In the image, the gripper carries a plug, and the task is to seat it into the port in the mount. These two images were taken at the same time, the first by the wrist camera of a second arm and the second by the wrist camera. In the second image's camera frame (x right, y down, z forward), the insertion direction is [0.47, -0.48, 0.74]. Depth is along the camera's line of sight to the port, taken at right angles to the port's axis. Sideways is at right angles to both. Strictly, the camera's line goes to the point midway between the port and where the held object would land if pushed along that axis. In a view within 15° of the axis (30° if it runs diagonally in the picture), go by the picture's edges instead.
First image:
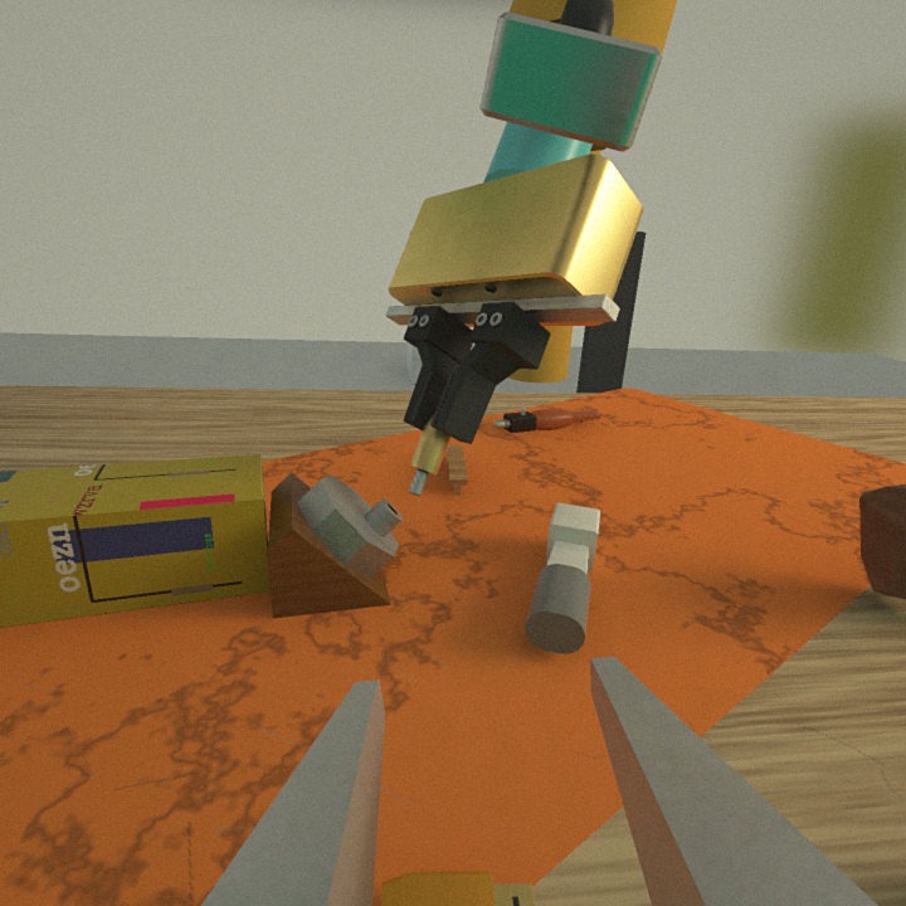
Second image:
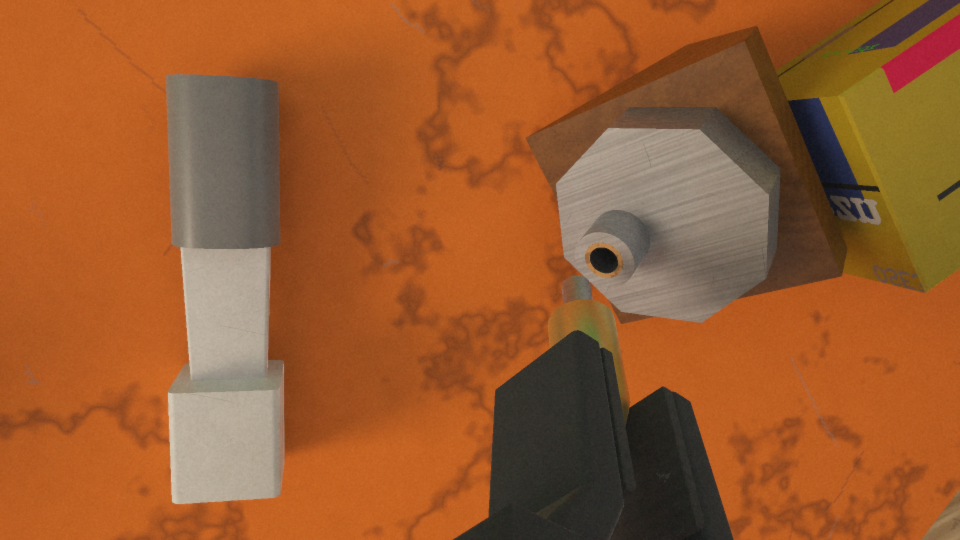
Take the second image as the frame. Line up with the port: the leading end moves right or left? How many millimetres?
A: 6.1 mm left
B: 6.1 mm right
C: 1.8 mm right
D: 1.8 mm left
C

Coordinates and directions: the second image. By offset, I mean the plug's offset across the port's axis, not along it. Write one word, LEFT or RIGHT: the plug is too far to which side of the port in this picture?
LEFT

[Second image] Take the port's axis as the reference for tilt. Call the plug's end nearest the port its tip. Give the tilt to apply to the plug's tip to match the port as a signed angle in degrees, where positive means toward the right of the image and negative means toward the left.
+28°
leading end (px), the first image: [414, 494]
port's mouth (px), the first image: [392, 509]
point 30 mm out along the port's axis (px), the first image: [443, 461]
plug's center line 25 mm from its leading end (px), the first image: [434, 439]
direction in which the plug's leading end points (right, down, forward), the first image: [-0.35, 0.93, -0.13]
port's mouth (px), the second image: [603, 260]
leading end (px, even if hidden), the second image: [575, 283]
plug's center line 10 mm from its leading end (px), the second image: [580, 320]
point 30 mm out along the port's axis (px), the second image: [544, 342]
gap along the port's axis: 11.1 mm
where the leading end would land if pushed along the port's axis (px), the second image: [595, 256]
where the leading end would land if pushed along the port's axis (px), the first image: [395, 512]

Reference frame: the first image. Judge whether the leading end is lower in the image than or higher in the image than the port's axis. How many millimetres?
lower, 1.7 mm

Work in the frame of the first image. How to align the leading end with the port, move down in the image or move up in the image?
up
